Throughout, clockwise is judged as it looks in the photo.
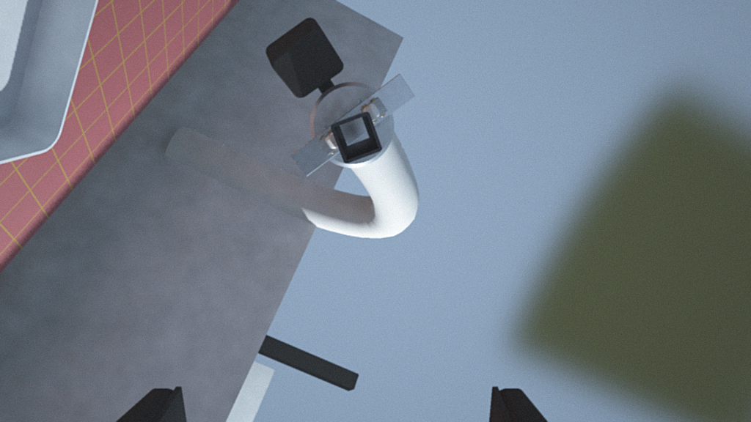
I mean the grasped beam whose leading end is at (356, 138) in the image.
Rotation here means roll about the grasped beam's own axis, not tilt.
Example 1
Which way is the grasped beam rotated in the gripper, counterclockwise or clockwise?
Clockwise
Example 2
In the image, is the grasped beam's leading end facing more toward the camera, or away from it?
Toward
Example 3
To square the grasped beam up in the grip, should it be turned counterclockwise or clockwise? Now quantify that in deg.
16° counterclockwise
